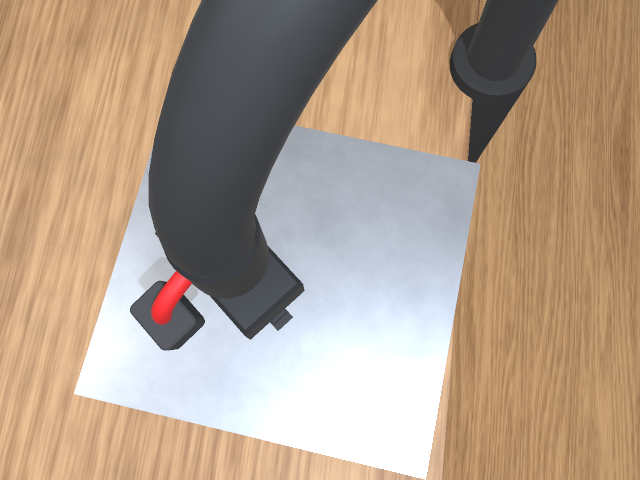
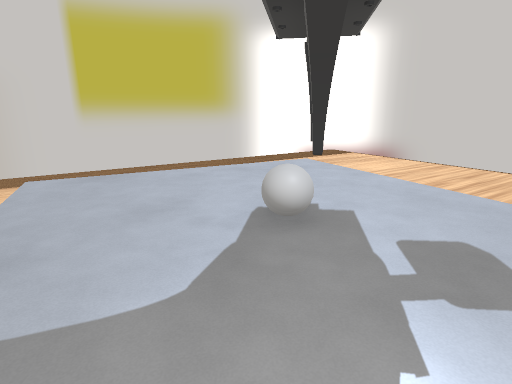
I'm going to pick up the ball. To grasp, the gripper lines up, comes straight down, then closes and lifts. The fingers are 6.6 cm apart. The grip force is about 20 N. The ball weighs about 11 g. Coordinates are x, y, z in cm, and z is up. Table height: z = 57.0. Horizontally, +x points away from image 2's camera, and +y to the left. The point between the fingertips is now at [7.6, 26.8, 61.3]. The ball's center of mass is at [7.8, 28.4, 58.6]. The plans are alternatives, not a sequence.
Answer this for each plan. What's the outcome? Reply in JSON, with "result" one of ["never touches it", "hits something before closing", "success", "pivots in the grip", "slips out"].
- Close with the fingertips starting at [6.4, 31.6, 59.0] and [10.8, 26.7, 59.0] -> {"result": "slips out"}
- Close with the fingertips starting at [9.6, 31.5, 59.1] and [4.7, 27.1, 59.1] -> {"result": "slips out"}
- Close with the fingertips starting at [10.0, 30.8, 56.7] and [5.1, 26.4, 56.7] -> {"result": "hits something before closing"}
